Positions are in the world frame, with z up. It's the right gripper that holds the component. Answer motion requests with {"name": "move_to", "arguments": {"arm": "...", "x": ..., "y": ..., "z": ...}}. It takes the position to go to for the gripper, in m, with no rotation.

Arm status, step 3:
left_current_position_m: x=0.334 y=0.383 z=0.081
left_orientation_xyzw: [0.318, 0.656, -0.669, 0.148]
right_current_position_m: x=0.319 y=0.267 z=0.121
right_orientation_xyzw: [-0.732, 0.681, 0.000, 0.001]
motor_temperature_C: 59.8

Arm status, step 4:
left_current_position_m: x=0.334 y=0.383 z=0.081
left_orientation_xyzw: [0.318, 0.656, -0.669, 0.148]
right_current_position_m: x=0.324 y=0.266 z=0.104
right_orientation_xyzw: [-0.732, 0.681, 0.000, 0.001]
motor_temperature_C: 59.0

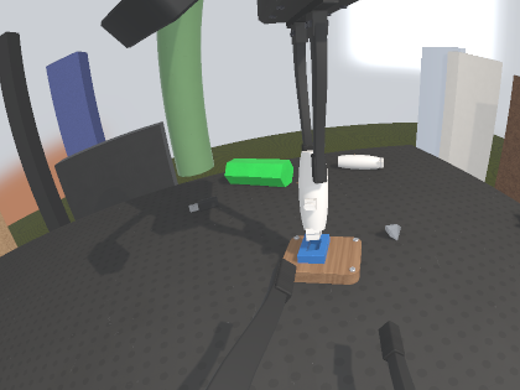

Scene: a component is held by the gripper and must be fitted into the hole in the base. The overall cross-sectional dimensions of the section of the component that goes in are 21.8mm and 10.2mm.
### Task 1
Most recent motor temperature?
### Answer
59.0 C
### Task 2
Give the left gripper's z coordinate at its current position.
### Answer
0.081 m
